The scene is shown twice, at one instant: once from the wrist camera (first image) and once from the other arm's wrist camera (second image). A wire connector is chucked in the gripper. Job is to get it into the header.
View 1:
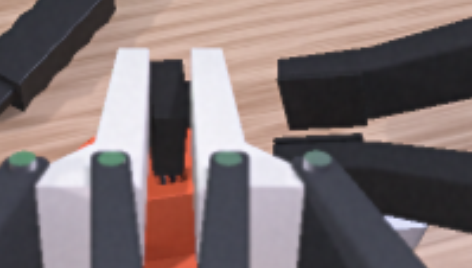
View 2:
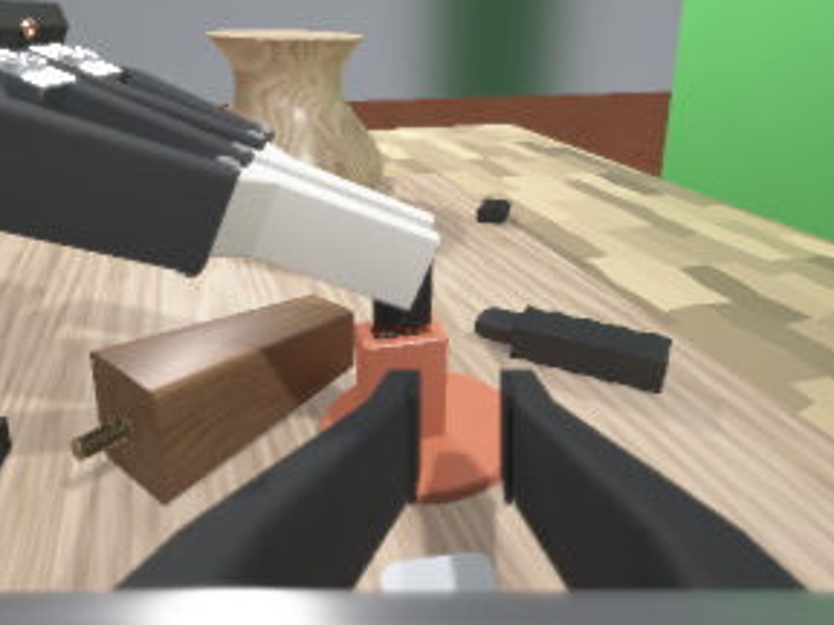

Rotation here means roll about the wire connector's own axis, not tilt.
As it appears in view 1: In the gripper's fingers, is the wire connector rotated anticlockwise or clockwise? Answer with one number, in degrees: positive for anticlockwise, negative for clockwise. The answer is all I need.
5.5

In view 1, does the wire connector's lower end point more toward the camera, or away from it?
Away
